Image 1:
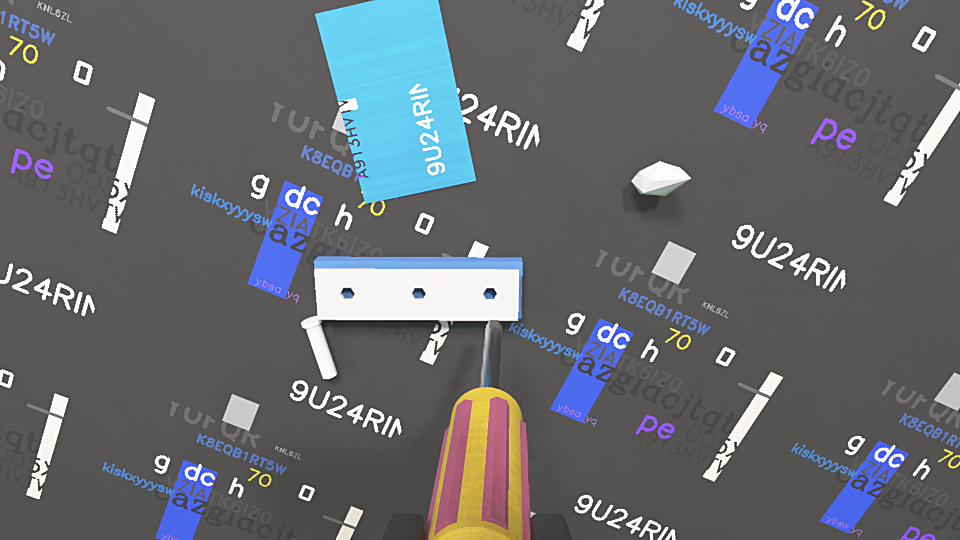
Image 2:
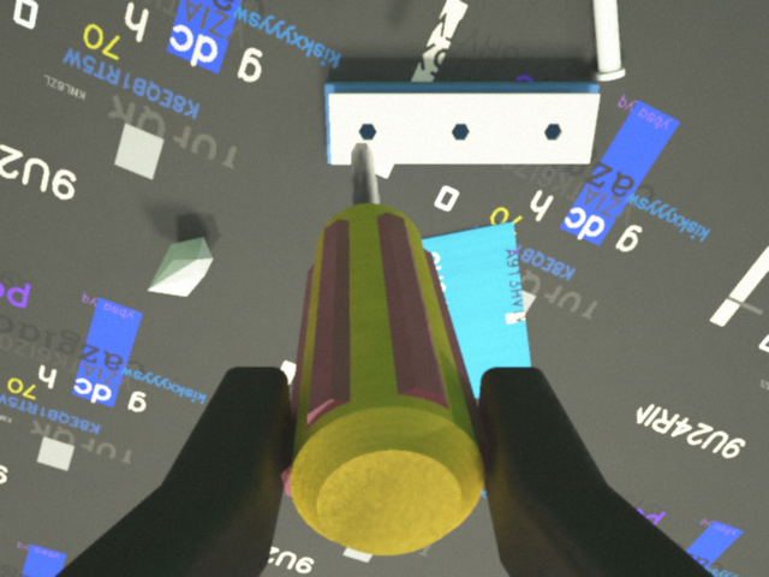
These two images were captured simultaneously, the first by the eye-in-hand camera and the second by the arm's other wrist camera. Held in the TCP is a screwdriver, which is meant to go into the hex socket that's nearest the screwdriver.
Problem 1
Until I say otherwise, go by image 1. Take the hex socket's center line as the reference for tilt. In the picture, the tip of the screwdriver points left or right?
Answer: right
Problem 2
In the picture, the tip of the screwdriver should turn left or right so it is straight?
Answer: left
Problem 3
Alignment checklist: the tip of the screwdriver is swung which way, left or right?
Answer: right
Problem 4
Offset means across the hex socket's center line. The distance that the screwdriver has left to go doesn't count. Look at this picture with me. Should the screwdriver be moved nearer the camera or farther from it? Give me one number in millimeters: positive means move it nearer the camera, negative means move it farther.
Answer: +1.8 mm
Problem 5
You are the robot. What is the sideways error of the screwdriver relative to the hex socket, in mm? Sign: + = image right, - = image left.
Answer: +1.2 mm
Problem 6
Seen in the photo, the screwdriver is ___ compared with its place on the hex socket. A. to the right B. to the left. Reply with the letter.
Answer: A
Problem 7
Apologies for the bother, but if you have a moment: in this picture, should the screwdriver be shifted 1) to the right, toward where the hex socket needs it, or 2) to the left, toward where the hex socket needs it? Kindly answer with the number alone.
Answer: 2
